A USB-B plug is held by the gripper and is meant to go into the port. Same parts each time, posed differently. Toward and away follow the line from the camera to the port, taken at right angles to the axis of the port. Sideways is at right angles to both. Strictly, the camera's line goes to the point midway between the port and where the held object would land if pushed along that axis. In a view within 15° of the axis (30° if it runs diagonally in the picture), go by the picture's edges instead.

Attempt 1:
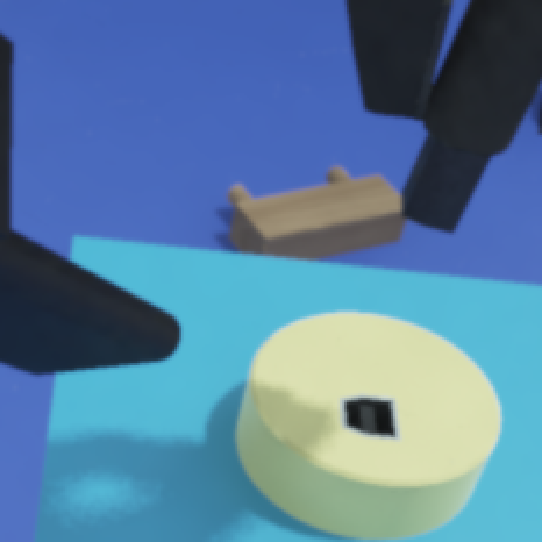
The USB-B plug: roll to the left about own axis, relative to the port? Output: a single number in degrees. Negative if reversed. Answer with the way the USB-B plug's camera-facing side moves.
5

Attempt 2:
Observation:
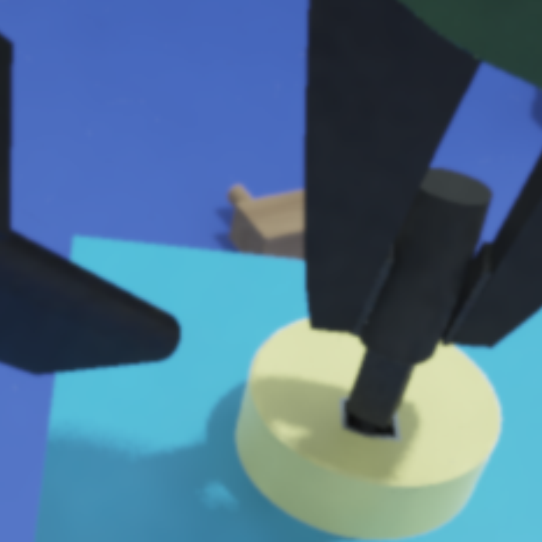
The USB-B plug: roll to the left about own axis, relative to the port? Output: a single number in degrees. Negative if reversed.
25

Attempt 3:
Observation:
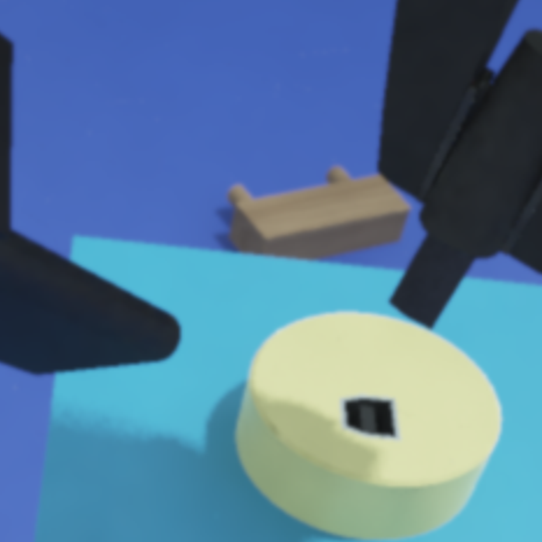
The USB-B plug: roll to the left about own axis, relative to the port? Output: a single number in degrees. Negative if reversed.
22

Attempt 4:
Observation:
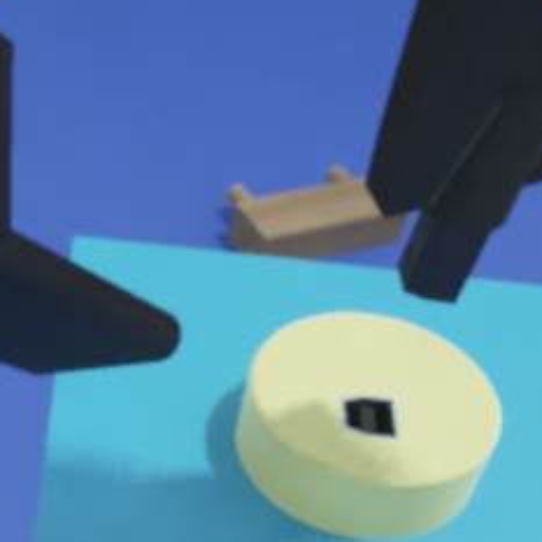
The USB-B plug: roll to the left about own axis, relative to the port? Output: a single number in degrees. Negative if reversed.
-3

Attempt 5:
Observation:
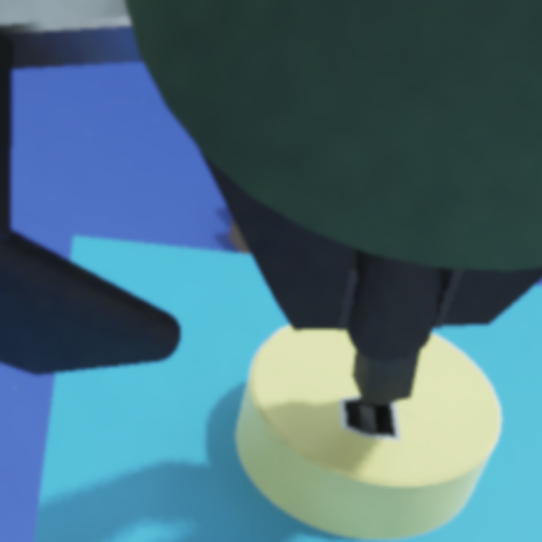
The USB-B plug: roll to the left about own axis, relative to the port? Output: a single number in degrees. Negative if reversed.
-16

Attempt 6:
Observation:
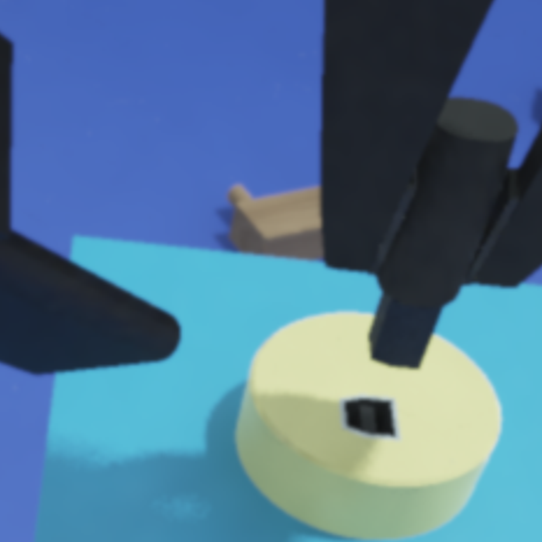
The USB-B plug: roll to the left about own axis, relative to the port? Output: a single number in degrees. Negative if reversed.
0

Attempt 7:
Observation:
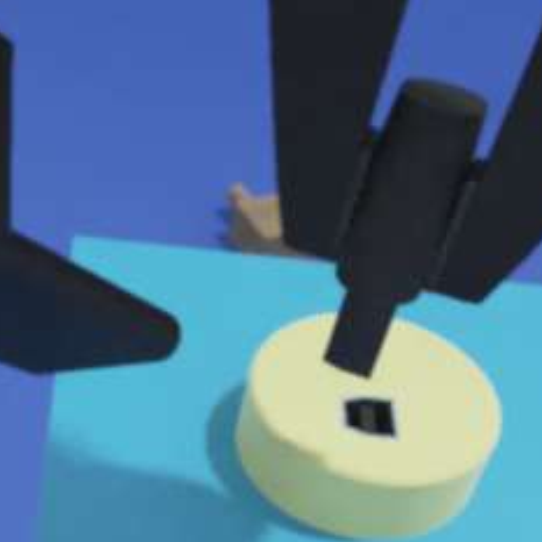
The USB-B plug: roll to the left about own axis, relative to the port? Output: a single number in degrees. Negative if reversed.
16

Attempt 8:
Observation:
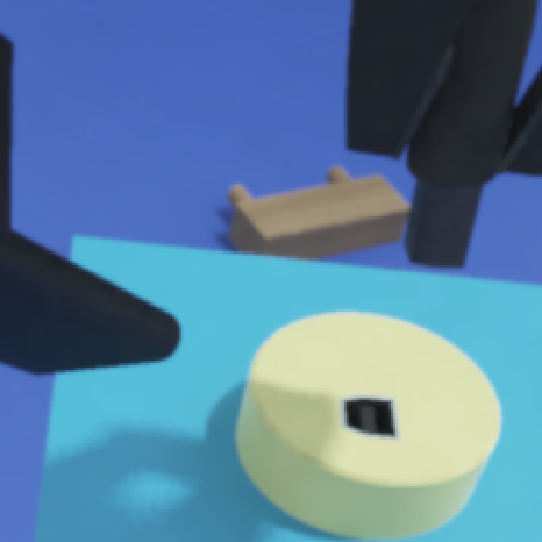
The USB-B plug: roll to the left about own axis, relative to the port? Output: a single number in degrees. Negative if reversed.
-1
